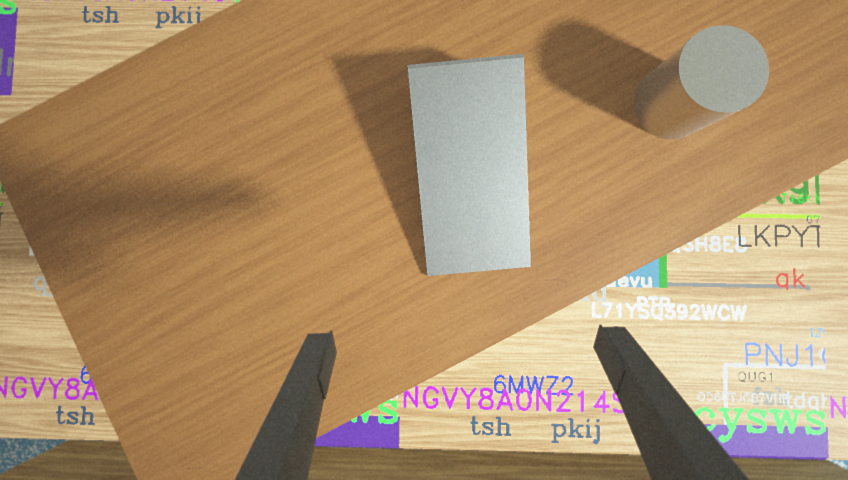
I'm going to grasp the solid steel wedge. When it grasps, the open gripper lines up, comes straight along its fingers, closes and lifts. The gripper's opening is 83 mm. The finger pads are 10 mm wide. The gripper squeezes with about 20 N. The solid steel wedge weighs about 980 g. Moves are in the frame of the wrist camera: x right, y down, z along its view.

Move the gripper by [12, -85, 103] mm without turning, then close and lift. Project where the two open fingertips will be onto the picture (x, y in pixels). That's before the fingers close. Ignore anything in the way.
[395, 149] and [539, 145]

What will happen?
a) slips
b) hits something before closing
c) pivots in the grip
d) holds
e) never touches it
d
